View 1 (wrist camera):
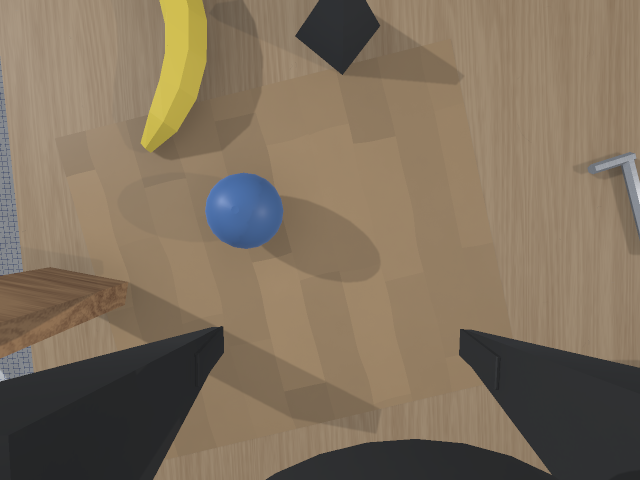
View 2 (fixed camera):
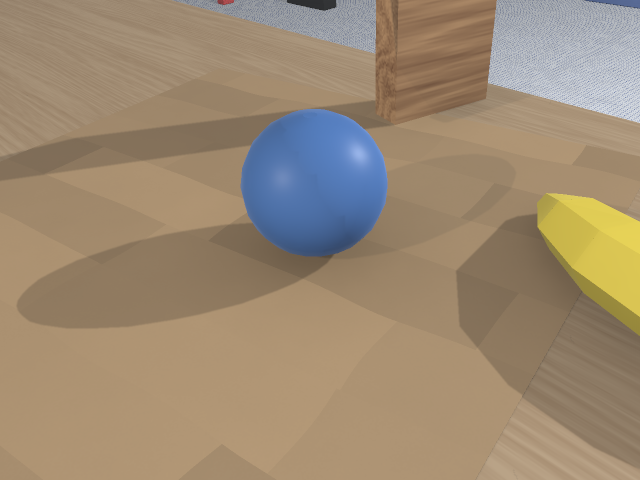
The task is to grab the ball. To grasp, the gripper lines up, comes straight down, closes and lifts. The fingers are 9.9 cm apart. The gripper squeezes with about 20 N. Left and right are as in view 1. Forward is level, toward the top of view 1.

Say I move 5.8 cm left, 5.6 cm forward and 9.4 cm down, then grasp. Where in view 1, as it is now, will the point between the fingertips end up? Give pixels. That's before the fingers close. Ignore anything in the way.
(252, 213)

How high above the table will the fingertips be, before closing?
3.2 cm

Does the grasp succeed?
Yes
